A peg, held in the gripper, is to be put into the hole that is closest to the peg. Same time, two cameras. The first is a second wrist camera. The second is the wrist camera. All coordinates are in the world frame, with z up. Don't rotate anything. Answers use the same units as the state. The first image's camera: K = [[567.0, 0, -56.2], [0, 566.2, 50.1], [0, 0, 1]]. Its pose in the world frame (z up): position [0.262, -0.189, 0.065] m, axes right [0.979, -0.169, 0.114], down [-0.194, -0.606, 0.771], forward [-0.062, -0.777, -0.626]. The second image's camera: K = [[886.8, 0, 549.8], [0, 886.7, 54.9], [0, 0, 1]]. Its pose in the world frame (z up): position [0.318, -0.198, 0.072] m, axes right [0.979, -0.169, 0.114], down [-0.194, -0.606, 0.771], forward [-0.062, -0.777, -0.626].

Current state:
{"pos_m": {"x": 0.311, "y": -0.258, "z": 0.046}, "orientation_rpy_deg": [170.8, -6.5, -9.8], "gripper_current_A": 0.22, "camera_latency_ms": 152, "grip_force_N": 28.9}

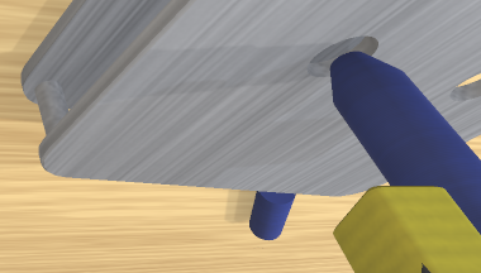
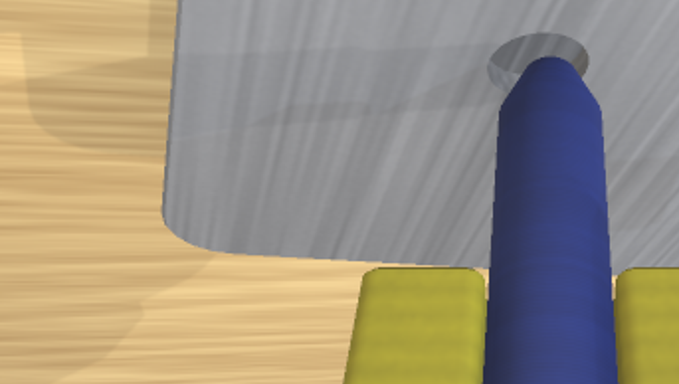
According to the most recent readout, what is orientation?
[170.8, -6.5, -9.8]
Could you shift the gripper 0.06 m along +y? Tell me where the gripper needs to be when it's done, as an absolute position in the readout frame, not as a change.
{"x": 0.311, "y": -0.198, "z": 0.046}
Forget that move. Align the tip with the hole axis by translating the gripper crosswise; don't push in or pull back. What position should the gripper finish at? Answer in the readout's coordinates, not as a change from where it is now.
{"x": 0.310, "y": -0.257, "z": 0.046}
